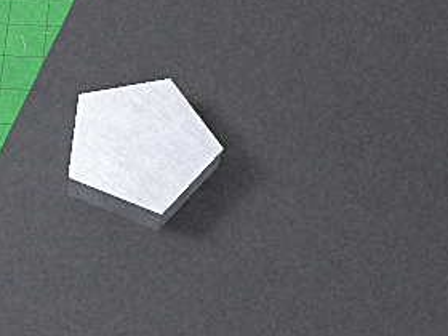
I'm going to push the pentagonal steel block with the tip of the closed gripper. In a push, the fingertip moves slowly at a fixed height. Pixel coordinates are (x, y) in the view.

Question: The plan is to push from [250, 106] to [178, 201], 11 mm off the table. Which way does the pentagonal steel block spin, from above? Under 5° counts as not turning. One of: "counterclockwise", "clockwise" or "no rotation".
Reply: clockwise

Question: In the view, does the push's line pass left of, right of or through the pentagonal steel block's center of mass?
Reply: Right of it

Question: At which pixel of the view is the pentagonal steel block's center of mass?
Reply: [139, 150]

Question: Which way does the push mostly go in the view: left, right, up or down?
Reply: down
